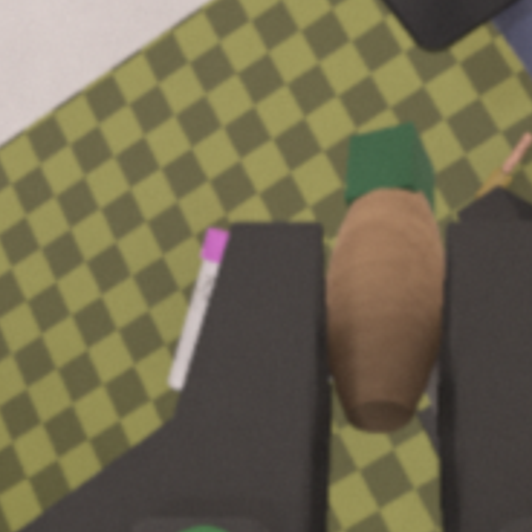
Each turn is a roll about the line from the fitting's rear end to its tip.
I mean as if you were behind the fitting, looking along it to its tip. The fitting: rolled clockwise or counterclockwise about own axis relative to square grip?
counterclockwise
